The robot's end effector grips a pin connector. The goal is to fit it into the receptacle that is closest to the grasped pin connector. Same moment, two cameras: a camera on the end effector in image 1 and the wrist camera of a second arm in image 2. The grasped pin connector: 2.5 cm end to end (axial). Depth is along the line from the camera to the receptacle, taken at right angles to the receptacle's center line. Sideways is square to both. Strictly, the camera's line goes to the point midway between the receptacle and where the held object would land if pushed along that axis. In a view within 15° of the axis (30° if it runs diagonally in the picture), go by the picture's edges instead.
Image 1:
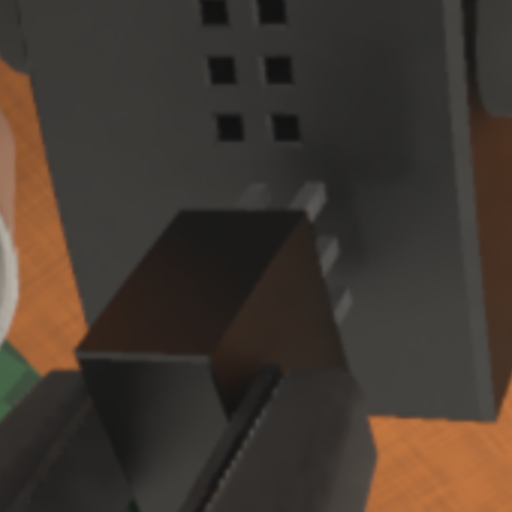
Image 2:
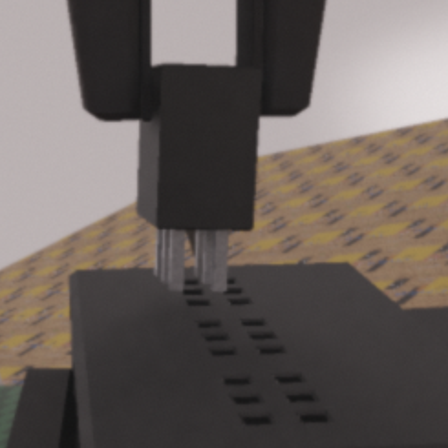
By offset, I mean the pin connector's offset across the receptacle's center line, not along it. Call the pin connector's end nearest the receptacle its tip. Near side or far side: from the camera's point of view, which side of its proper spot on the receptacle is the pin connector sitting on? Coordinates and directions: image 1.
Near side
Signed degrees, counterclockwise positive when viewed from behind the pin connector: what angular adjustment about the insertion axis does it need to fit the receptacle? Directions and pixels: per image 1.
-3
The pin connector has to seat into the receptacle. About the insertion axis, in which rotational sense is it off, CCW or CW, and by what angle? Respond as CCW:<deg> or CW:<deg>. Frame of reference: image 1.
CCW:3
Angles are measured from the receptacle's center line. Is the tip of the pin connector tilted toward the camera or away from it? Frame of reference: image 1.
toward
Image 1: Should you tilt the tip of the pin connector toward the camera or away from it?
away
